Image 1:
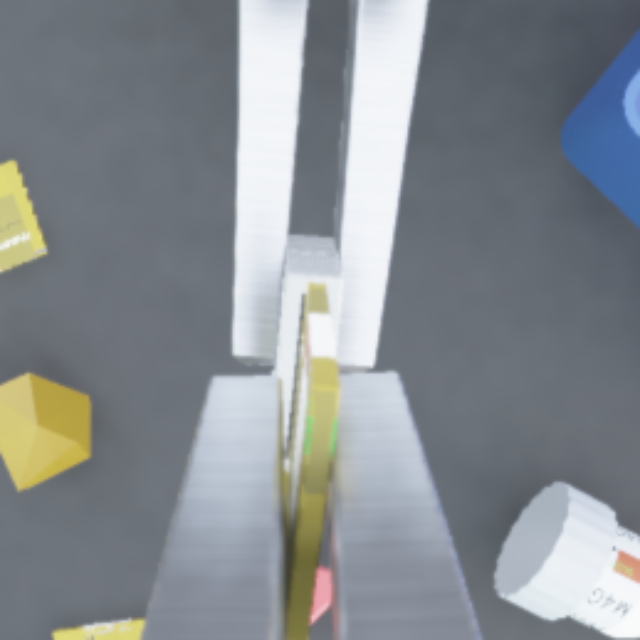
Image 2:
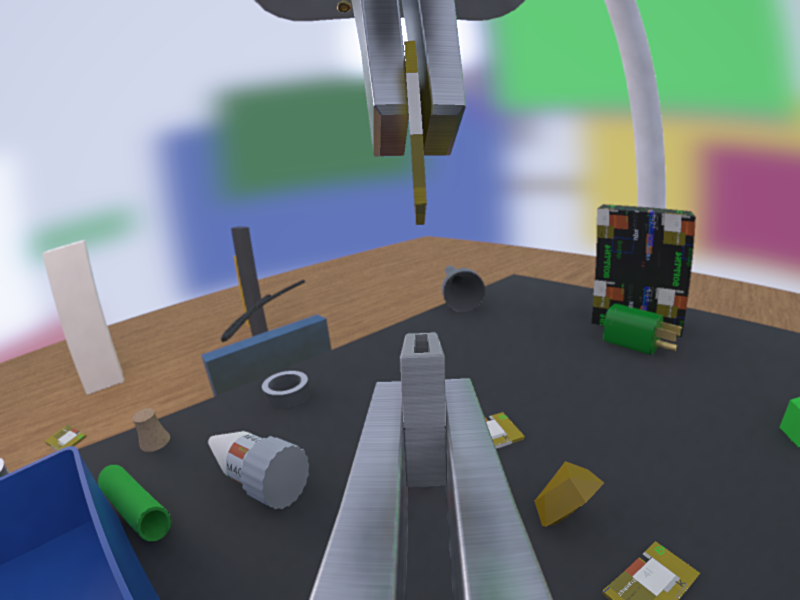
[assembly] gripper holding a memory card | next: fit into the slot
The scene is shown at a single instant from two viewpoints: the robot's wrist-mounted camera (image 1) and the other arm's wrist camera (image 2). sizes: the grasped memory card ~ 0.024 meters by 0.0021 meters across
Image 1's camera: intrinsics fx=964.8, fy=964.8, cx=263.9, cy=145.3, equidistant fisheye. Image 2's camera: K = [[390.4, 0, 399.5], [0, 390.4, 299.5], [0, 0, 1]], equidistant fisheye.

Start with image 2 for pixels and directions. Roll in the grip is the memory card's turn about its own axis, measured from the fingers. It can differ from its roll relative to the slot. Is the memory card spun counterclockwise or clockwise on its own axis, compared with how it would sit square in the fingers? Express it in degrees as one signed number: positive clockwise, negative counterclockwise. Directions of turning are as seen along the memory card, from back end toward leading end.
7
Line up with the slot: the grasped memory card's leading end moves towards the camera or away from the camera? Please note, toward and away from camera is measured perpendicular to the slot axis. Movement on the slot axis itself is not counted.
Away
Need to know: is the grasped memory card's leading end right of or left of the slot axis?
Right
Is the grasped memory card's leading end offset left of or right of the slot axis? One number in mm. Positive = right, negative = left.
1
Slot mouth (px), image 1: (304, 379)
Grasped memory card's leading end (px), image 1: (306, 385)
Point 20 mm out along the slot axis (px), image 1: (305, 437)
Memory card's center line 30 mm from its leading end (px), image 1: (310, 513)
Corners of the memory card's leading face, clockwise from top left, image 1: (307, 281), (326, 282), (304, 482), (286, 480)
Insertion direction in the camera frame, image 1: [0.03, -0.11, 0.99]
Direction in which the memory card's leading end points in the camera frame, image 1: [0.03, -0.11, 0.99]
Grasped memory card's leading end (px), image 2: (420, 216)
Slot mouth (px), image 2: (421, 342)
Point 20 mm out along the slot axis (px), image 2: (417, 249)
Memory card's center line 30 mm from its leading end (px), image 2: (411, 79)
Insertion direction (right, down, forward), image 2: [0.05, 1.00, 0.05]
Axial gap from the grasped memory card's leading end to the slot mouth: 26 mm
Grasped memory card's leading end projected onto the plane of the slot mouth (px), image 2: (426, 349)
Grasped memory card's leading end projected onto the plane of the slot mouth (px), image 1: (303, 319)
